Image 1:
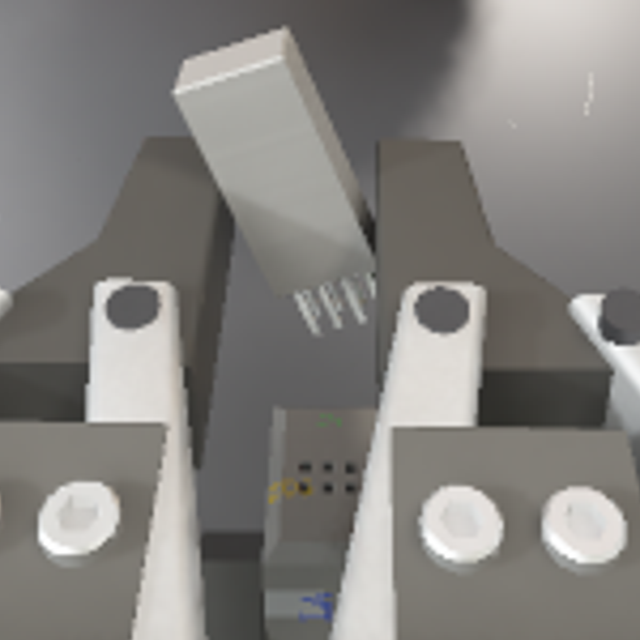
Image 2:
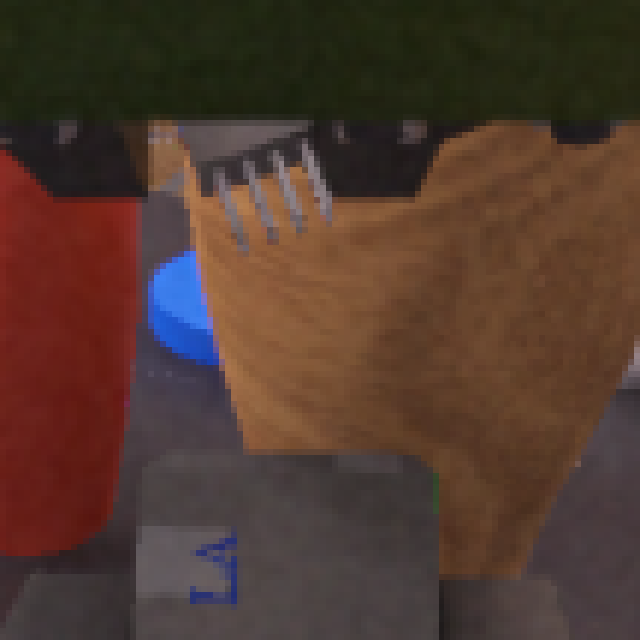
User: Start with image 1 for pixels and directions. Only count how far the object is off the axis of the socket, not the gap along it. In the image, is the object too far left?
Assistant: No

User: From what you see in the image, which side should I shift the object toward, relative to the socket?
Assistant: The left

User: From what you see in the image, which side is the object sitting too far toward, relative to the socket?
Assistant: The right

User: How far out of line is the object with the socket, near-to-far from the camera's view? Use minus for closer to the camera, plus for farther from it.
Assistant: +3.9 mm

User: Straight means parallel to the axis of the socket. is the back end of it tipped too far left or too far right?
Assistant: left

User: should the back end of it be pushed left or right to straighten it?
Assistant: right

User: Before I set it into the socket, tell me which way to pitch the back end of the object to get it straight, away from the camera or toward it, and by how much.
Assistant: Toward the camera by 5°

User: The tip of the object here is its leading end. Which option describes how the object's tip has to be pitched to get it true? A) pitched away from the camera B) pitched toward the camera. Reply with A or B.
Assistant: A
